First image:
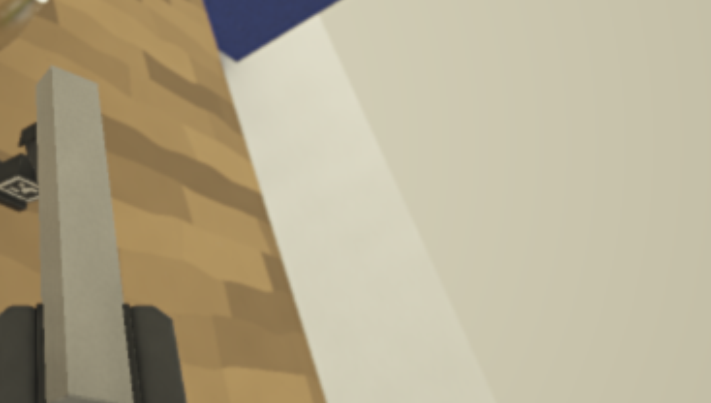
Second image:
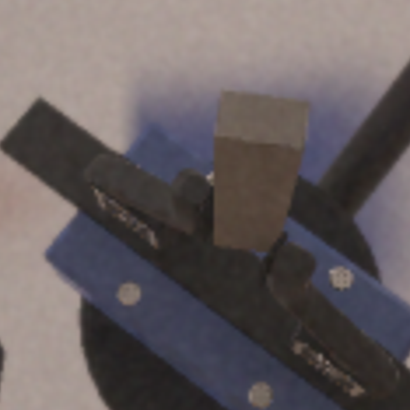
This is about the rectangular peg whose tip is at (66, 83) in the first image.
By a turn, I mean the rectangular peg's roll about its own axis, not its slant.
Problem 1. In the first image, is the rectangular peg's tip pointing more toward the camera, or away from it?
away

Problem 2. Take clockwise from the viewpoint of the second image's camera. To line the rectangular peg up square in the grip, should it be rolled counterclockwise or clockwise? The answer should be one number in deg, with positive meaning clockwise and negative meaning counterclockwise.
28
